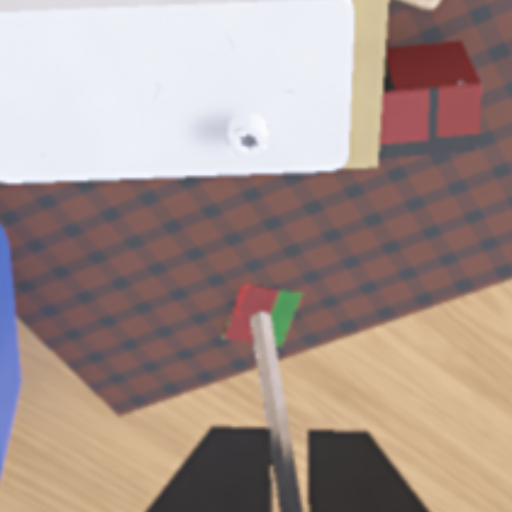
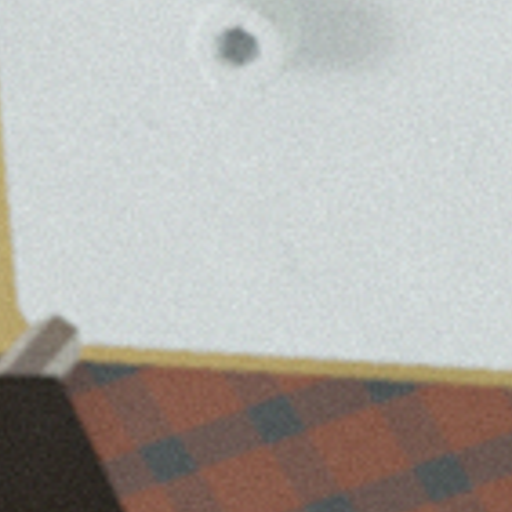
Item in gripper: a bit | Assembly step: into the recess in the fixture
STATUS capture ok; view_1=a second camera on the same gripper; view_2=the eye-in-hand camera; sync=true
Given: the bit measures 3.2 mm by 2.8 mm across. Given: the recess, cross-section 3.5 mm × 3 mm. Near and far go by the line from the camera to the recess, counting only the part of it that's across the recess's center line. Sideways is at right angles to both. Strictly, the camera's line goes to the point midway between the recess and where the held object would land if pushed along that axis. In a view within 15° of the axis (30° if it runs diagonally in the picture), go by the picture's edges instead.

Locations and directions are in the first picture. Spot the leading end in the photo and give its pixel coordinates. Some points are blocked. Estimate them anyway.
(260,317)
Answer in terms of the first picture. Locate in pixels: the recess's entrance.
(247,142)
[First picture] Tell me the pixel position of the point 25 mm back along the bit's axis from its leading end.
(290,507)
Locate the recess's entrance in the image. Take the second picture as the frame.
(238,49)
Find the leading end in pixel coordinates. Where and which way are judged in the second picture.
(58,336)
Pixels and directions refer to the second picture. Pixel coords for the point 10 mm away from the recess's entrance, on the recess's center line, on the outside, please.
(199,118)
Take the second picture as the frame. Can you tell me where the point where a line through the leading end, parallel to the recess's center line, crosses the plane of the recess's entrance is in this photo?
(231,37)
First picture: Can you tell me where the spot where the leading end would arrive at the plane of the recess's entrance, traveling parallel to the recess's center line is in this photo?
(250,146)
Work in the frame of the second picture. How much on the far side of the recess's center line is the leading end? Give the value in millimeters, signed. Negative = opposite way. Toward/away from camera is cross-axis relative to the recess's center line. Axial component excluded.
-1
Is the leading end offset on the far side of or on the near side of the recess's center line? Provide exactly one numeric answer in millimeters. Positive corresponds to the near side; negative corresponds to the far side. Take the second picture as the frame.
1
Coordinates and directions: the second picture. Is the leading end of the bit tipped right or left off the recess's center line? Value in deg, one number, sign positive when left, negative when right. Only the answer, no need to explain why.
-7
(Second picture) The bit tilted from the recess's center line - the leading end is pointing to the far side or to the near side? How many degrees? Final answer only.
far side, 1°
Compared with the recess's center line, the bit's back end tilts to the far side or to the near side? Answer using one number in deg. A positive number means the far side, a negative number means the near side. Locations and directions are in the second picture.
-1
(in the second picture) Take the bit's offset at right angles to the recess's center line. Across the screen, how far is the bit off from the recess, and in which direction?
1 mm to the left
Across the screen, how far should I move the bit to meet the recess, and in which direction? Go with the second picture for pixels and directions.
1 mm to the right
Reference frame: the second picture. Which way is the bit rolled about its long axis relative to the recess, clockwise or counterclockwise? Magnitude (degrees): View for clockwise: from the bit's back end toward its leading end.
0°
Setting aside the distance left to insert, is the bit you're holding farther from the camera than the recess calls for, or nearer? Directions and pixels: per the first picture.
Farther
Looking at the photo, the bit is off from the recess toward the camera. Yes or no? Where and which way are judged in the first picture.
No
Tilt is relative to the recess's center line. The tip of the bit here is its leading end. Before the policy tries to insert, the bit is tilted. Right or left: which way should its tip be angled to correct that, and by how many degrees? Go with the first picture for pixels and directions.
Right, 5 degrees
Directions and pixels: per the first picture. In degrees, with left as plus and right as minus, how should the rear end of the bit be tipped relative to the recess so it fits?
+5°
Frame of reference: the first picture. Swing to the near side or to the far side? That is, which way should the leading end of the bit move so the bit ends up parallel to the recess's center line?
far side
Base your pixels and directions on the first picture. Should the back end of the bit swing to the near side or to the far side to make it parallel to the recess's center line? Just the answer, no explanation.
near side
